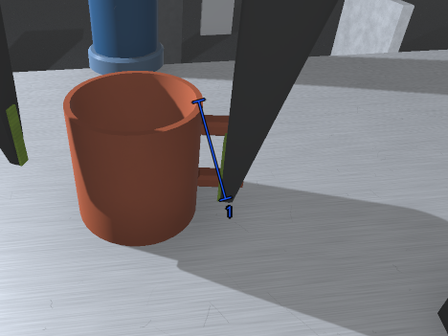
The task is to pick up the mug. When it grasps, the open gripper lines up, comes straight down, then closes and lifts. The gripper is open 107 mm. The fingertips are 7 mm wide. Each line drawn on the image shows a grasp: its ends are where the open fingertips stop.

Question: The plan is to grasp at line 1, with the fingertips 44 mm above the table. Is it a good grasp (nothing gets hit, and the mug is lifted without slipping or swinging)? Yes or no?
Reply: Yes
